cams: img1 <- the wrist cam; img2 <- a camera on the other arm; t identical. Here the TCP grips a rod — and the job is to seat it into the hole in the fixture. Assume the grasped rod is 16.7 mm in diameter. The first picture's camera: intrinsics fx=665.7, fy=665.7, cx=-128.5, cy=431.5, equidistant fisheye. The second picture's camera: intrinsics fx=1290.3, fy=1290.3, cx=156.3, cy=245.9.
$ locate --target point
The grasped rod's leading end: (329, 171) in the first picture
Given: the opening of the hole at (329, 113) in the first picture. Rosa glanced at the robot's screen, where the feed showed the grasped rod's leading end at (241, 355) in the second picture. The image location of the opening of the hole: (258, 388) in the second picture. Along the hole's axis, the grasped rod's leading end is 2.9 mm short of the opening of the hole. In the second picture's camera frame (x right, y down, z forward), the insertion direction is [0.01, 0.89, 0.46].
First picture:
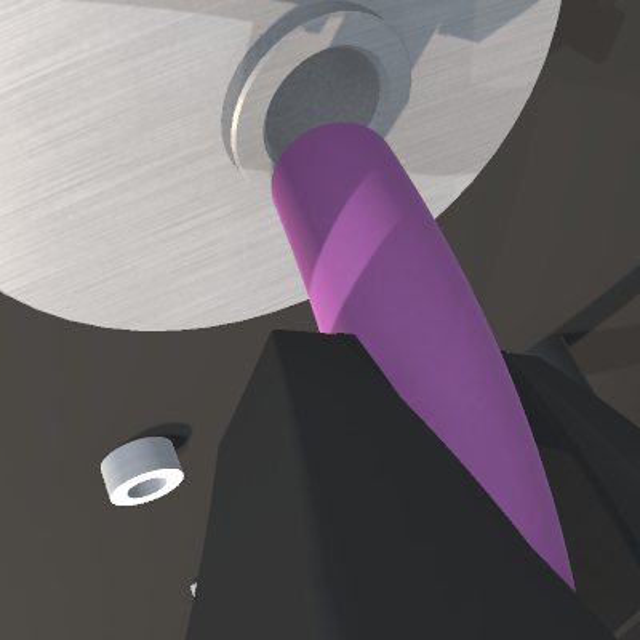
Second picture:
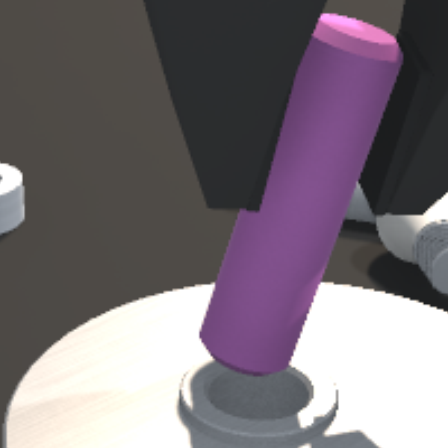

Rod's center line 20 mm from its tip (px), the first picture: (386, 291)
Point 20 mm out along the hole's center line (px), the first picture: (430, 234)
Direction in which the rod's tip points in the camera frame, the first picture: [0.16, -0.84, 0.52]
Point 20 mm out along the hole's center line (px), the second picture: (262, 286)
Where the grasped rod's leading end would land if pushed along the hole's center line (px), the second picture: (241, 369)
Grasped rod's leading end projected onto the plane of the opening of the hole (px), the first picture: (317, 156)

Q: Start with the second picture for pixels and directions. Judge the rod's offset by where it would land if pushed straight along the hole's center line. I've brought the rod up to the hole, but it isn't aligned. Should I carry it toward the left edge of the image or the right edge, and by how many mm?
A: The right edge, 3.1 mm

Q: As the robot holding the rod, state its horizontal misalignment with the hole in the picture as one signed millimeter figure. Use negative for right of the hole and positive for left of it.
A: +3.1 mm

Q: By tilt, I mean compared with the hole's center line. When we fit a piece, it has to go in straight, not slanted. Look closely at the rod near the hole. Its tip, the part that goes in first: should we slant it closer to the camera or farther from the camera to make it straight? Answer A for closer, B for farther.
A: B

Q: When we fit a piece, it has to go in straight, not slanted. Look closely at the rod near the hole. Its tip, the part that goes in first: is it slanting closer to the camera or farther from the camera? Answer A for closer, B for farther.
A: A

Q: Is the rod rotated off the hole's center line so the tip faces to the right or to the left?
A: Left

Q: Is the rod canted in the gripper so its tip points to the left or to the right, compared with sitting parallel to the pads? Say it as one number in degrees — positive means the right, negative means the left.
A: -9.0

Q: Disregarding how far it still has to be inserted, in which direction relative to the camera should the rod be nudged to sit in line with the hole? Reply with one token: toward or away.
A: toward

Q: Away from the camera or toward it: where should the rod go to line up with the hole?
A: Toward it

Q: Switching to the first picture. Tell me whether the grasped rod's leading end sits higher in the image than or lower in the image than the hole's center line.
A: Lower

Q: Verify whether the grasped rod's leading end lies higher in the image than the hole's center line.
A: No

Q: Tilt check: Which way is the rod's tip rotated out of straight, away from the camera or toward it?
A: The tip is rotated 14.6° away from the camera.
